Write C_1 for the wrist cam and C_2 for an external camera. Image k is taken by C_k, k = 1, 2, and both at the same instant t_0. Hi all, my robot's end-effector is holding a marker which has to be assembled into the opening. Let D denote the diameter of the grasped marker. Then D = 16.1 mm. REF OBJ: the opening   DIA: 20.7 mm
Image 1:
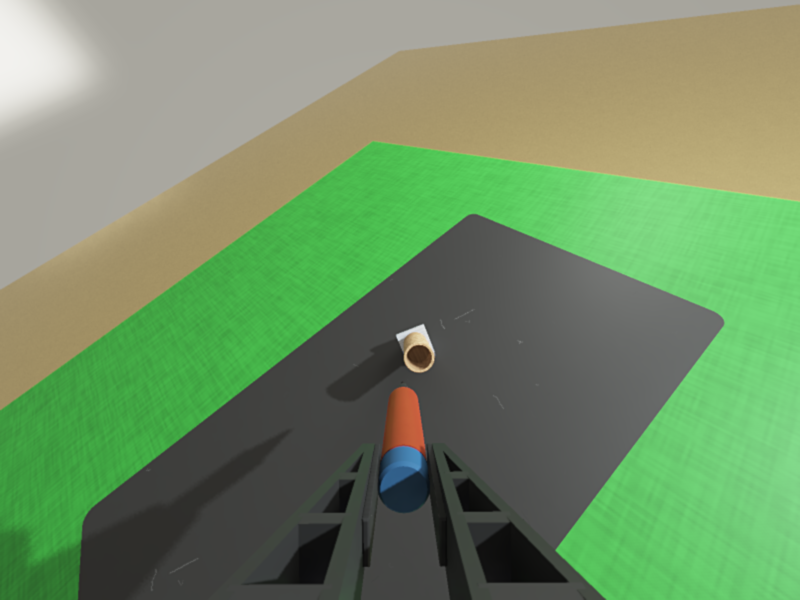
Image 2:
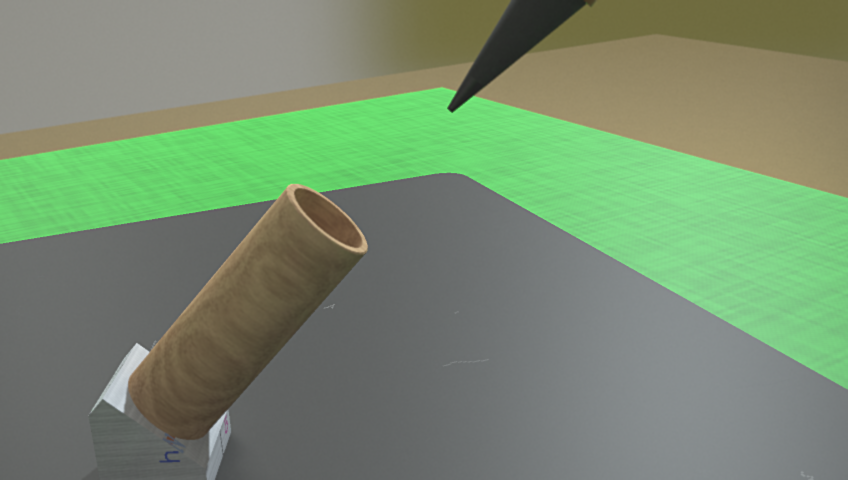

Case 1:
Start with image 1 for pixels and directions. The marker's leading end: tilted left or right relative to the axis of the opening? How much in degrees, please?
0 degrees
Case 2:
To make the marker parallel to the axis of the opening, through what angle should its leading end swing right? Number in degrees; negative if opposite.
0
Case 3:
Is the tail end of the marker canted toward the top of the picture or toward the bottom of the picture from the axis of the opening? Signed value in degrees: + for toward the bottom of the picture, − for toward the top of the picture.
0
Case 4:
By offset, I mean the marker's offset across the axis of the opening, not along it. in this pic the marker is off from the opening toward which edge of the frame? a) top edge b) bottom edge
b
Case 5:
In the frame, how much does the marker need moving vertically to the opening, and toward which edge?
7.9 mm, toward the top edge
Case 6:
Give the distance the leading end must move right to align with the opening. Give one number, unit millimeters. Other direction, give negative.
+13.1
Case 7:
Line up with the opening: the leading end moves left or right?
right
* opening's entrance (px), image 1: (419, 357)
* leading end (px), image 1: (402, 382)
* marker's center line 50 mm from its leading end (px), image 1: (403, 412)
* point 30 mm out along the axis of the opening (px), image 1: (421, 366)
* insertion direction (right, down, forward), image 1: [0.01, -0.02, 1.00]
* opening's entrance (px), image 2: (328, 217)
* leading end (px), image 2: (449, 110)
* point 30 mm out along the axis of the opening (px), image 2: (410, 123)
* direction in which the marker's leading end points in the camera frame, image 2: [-0.64, 0.72, 0.26]
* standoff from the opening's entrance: 40.4 mm
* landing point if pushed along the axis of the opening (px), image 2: (331, 246)
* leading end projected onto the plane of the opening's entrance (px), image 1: (402, 367)
